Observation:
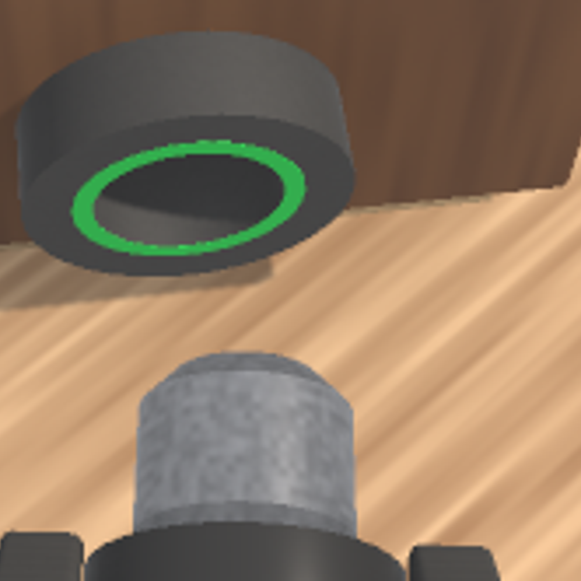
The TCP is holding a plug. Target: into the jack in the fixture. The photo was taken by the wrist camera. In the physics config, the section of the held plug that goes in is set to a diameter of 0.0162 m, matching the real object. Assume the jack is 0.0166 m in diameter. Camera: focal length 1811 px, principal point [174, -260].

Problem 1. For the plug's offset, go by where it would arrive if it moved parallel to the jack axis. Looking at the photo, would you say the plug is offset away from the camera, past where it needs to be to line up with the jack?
No
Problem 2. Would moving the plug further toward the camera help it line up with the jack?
No
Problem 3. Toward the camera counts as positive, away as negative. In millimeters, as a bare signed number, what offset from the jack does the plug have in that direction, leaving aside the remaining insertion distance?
6.8
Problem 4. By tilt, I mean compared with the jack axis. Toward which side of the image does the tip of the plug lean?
Right
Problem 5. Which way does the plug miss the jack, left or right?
right
